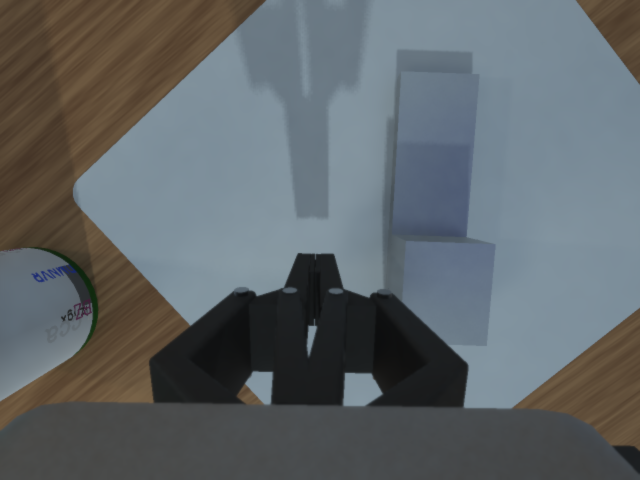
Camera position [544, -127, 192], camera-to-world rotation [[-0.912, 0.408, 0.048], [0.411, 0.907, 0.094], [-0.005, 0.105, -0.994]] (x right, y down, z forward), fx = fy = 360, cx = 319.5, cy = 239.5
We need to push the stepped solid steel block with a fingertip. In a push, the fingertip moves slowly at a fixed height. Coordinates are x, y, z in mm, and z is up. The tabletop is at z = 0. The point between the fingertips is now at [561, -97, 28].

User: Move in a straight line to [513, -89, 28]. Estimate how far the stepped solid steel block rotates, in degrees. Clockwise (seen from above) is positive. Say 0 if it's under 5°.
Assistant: 0
